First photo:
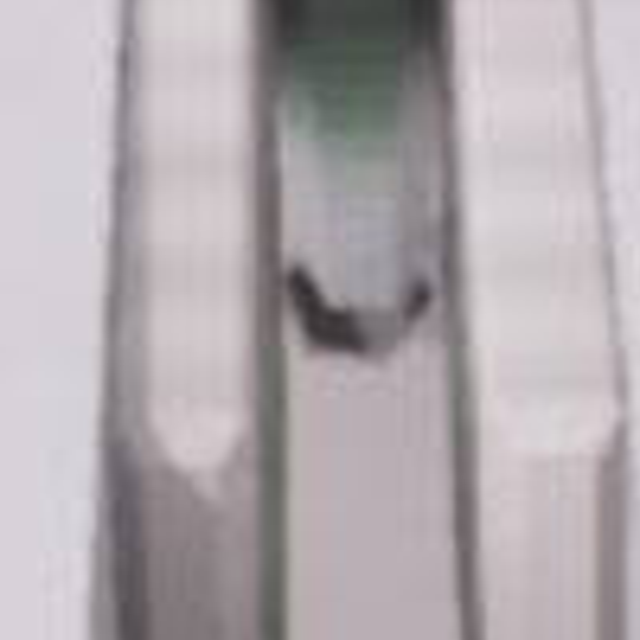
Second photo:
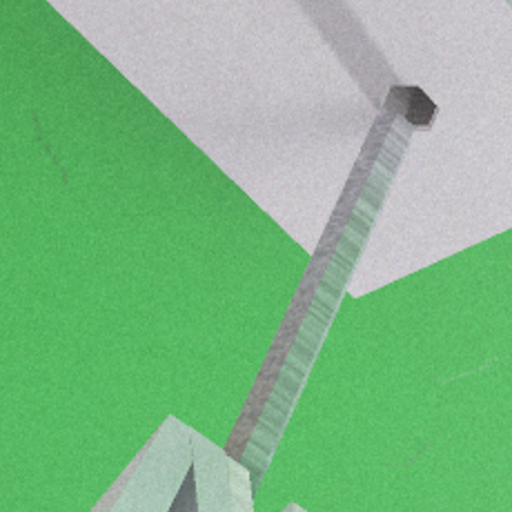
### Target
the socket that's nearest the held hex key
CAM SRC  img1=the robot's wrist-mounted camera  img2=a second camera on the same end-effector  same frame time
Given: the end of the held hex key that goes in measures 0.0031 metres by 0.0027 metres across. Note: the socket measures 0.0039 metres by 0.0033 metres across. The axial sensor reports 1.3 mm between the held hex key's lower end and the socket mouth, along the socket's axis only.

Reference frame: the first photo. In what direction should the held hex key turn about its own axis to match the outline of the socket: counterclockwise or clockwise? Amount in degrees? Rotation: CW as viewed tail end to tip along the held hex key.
9 degrees clockwise
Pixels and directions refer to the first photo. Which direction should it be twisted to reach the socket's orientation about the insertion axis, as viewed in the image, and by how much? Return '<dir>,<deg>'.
clockwise,9
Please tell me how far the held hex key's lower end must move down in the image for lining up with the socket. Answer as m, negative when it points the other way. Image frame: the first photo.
0.001
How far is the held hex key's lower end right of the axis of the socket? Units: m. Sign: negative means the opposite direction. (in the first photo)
0.000
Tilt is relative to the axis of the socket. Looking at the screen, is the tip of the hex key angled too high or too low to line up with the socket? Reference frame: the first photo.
Too low
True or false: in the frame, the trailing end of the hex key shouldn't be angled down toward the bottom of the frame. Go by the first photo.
False
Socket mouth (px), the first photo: [359, 286]
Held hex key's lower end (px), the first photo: [362, 254]
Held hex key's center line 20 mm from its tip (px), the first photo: [359, 149]
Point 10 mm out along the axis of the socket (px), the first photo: [357, 264]
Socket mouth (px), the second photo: [408, 108]
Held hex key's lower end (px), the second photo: [395, 127]
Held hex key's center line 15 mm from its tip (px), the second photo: [318, 296]
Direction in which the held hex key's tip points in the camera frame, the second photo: [0.37, -0.84, 0.40]
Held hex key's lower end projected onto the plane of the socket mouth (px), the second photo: [400, 113]
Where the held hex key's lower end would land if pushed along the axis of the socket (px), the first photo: [362, 257]
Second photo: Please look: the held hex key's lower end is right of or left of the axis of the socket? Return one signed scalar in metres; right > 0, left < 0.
0.000
